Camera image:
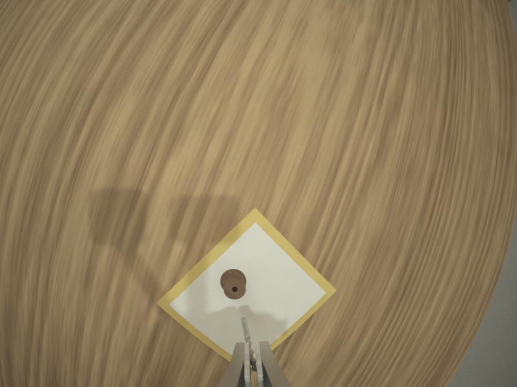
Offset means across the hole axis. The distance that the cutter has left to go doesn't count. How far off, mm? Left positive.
-2 mm

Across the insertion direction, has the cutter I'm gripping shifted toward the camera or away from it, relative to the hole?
It has shifted away from the camera.

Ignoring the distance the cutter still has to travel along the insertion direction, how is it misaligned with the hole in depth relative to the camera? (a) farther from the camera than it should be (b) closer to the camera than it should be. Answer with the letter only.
a
